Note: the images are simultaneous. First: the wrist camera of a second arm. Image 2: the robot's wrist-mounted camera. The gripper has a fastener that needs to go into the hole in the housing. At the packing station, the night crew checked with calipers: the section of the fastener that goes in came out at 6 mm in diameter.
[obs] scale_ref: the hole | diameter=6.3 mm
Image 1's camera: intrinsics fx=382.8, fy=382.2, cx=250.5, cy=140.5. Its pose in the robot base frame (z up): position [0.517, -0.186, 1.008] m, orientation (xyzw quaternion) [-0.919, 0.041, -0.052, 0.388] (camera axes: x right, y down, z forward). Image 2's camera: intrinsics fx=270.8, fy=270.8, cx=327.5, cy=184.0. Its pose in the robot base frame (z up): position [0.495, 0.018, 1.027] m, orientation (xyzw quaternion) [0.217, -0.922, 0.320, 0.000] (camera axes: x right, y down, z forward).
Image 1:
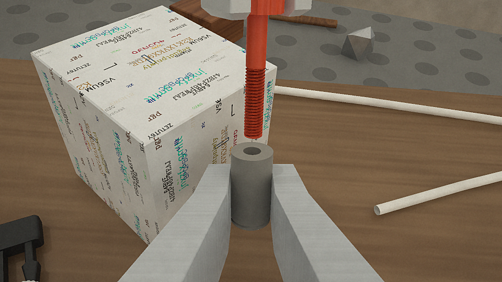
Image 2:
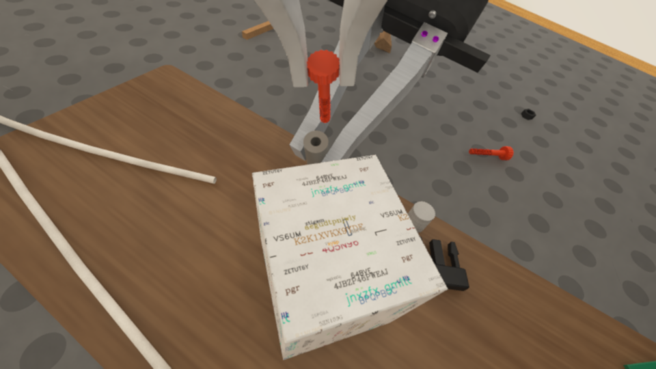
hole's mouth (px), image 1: (252, 150)
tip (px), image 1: (253, 135)
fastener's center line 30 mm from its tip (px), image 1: (256, 38)
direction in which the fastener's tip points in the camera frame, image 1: [-0.03, 0.91, 0.42]
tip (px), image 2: (325, 118)
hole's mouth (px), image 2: (315, 141)
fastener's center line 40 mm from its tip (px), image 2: (323, 66)
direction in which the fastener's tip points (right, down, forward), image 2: [0.01, 0.33, 0.94]
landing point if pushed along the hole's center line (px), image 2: (325, 128)
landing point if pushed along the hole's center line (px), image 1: (252, 165)

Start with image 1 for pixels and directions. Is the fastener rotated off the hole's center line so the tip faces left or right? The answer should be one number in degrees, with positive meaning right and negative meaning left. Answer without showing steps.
-0.6

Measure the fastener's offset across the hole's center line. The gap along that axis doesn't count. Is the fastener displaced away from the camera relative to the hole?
No

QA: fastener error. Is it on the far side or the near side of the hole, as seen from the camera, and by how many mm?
Near side, 10.5 mm

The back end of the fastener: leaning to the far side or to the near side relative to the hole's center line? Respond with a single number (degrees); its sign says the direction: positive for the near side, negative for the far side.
0.2
